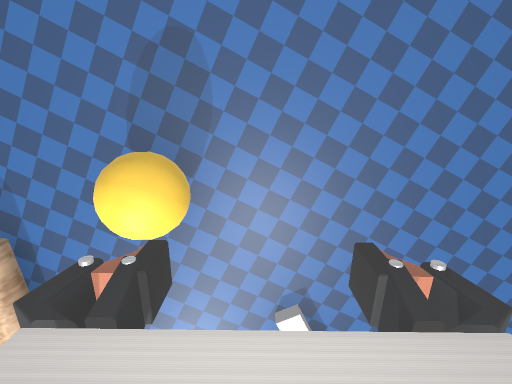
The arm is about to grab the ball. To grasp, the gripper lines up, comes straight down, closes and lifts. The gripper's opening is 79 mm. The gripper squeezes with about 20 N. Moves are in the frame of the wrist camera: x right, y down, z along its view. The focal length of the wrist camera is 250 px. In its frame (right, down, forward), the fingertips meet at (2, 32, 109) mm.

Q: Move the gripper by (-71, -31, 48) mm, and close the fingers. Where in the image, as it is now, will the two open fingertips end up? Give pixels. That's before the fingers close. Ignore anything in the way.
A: (83, 192) and (208, 193)

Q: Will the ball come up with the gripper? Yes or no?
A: Yes
